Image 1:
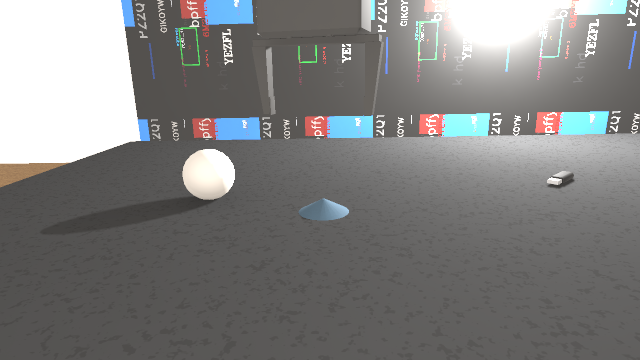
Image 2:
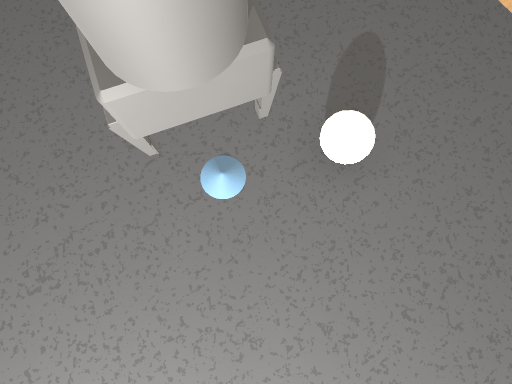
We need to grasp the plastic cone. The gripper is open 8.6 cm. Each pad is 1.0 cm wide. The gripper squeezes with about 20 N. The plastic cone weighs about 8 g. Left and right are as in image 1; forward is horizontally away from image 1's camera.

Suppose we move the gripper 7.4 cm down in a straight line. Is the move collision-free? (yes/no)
yes
